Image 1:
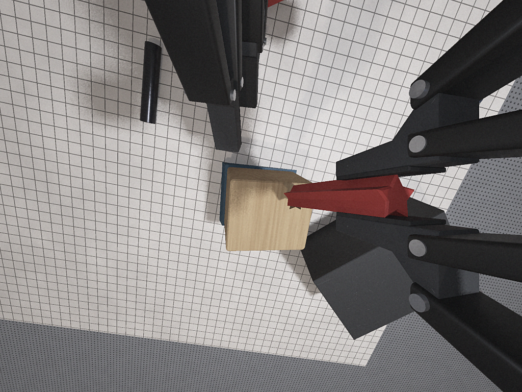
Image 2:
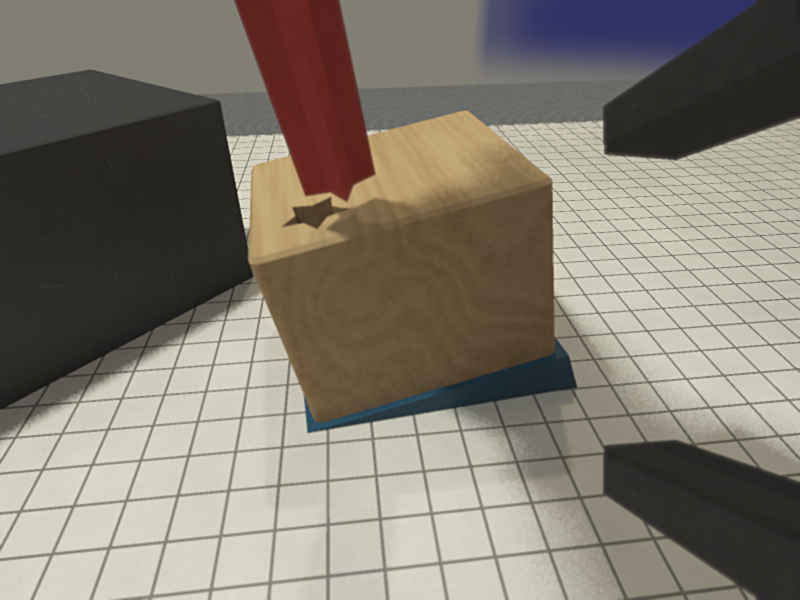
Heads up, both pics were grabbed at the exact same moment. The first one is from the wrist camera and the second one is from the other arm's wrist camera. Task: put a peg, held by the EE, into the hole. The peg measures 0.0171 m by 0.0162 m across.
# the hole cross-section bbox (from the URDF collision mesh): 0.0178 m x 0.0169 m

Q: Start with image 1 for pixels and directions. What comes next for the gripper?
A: Tilt the peg's tail end 3° to the left and 18° toward the bottom of the picture, pivoting on its tip. Roll it 2° clockwise, as seen from its tail end. Move the peg 7.2 mm to the right and 8.3 mm toward the bottom of the picture. Then push it straight in.
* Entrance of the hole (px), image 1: (296, 201)
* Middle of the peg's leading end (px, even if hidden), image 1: (293, 196)
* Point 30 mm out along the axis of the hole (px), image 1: (311, 215)
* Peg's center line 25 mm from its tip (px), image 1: (307, 196)
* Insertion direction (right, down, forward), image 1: [-0.20, -0.31, 0.93]
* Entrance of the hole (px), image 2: (314, 213)
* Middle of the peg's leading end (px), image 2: (338, 180)
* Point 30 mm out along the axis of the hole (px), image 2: (277, 93)
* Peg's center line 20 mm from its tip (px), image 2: (317, 106)
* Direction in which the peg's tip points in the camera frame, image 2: [0.12, 0.58, 0.81]
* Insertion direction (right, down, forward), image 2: [0.18, 0.79, 0.58]
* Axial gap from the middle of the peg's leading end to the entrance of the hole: 9.8 mm
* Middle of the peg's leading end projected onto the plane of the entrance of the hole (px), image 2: (348, 217)
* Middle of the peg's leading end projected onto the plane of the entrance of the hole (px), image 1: (289, 193)
